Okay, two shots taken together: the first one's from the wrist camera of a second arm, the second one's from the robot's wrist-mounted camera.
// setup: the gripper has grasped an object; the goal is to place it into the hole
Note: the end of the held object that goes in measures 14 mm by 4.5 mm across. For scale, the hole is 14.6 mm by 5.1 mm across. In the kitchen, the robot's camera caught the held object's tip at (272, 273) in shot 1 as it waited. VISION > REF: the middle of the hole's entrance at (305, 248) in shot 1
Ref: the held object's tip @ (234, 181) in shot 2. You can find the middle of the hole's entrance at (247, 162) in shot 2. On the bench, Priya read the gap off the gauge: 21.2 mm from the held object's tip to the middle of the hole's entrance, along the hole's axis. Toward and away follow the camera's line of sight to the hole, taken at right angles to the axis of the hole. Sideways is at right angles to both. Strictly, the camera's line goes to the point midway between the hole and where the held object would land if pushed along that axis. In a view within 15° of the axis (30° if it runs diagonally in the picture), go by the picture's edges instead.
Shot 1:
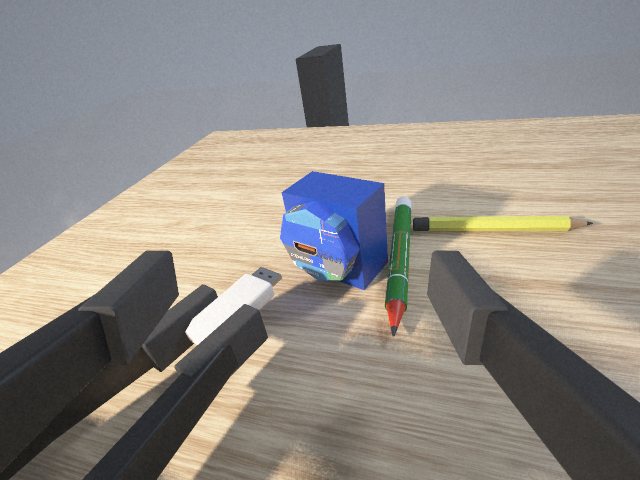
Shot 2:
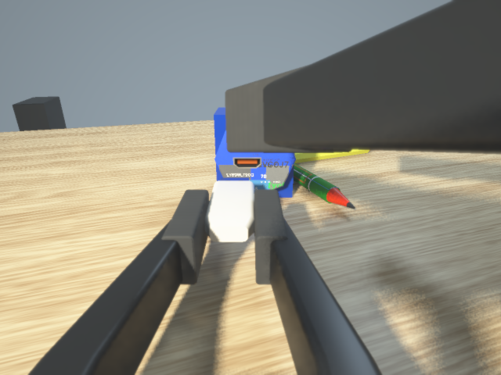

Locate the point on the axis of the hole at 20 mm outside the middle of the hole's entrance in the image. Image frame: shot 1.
(281, 270)
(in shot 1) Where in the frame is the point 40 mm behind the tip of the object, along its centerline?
(213, 326)
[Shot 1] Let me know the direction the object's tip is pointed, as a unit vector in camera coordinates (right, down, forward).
[0.57, -0.55, 0.61]
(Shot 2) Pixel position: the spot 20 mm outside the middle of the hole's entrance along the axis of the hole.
(246, 175)
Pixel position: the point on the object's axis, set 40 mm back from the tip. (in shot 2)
(230, 221)
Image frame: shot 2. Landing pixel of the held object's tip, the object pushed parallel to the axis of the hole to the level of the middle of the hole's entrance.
(236, 168)
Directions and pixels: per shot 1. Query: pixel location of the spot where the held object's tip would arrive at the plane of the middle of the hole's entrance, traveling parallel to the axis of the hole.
(297, 250)
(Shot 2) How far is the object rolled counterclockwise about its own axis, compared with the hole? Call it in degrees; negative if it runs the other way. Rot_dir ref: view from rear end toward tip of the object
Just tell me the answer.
0.0
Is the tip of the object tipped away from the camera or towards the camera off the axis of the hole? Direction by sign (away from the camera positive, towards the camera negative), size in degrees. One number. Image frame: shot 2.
-1.0
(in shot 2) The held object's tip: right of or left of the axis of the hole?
left
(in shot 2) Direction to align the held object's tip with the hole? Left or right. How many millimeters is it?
right, 5.7 mm
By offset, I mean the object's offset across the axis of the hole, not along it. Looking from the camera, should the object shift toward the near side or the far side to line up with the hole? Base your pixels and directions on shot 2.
Near side
